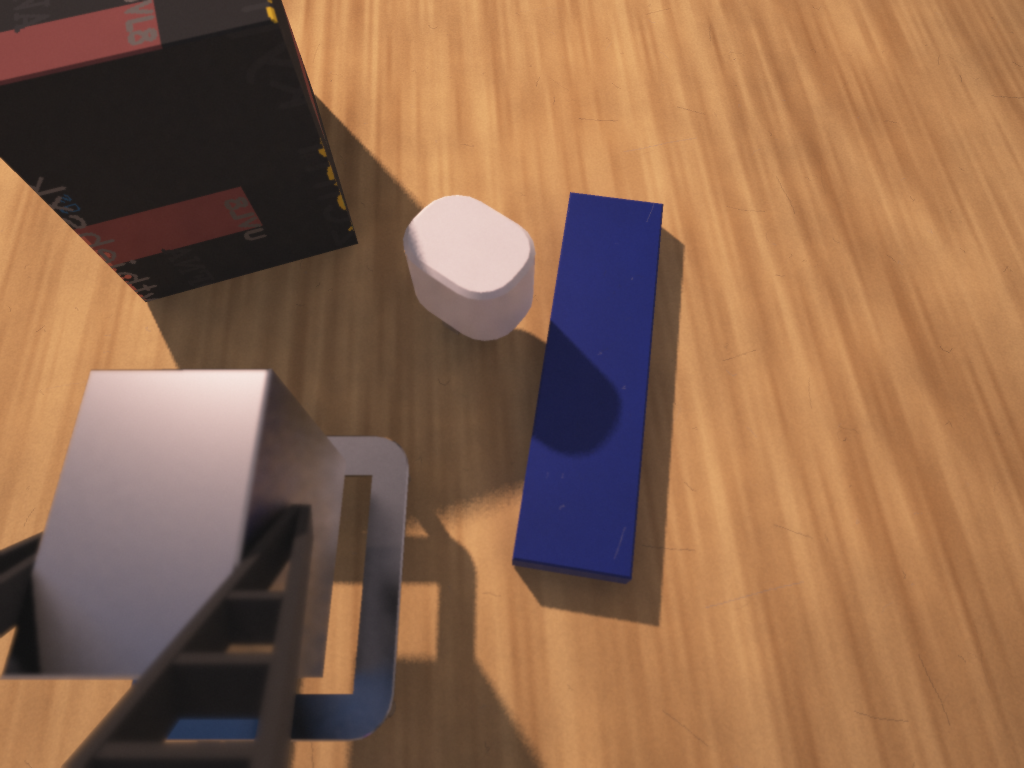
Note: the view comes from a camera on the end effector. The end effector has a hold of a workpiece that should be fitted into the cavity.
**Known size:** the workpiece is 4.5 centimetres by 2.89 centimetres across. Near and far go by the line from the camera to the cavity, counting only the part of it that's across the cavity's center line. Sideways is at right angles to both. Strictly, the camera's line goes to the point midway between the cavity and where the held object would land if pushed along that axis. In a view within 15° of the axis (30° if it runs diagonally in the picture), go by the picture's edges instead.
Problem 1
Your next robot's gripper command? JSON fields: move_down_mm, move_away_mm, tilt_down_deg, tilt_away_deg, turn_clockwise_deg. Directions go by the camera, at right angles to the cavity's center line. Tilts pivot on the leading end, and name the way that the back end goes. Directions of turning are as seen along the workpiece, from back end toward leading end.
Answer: {"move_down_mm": 1.0, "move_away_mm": -0.8, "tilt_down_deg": 0, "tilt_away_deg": 0, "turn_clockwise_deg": 0}
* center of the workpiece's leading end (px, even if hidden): (268, 562)
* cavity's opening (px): (292, 577)
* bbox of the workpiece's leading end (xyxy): [183, 463, 344, 674]
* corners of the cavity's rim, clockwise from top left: (238, 475), (372, 475), (352, 694), (200, 694)
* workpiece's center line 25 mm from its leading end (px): (219, 540)
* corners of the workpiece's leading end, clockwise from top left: (222, 464), (344, 463), (321, 674), (183, 674)
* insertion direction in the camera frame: [0.00, 0.40, 0.92]
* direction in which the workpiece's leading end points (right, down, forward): [0.01, 0.41, 0.91]
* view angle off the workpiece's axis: 22°
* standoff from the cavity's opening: 15.1 mm
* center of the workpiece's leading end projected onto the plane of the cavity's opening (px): (290, 572)
